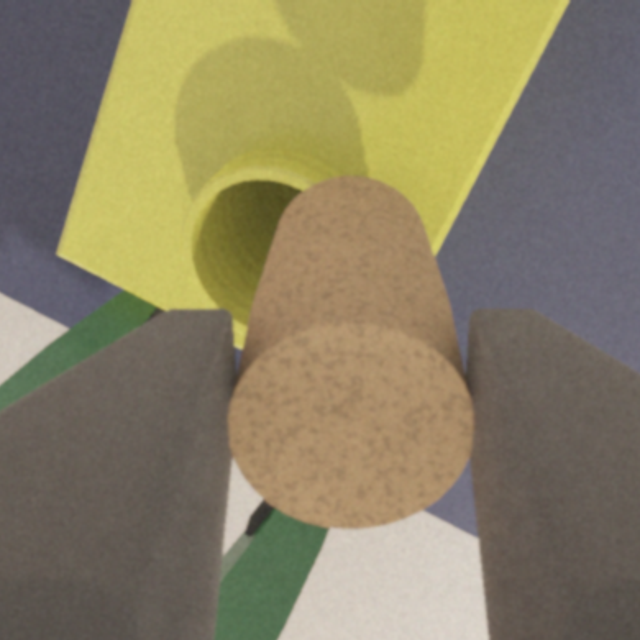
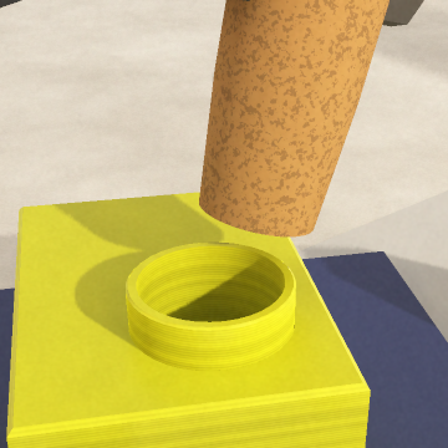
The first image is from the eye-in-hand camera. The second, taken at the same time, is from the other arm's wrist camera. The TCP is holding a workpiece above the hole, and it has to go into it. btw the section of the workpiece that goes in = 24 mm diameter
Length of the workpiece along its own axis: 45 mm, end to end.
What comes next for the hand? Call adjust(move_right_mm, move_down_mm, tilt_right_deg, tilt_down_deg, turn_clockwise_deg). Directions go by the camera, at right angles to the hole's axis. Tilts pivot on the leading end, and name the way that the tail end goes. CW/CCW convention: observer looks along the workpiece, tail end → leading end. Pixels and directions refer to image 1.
adjust(-13.5, 6.2, -15, 0, 0)
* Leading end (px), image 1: (351, 247)
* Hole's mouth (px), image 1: (270, 260)
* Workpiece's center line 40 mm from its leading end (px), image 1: (351, 408)
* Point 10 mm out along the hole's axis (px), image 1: (248, 290)
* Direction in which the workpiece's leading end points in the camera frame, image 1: [0.00, -0.53, 0.85]
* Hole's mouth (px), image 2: (211, 281)
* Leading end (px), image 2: (256, 213)
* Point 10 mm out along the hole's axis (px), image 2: (209, 226)
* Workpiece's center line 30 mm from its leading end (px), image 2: (298, 37)
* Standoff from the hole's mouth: 6.0 mm
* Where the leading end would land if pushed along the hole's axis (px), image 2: (256, 244)
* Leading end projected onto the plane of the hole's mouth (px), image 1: (362, 229)

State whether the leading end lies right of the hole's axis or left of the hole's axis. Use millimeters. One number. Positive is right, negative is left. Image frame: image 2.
7.9

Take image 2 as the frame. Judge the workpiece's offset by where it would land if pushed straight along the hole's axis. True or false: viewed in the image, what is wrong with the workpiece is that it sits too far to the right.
True
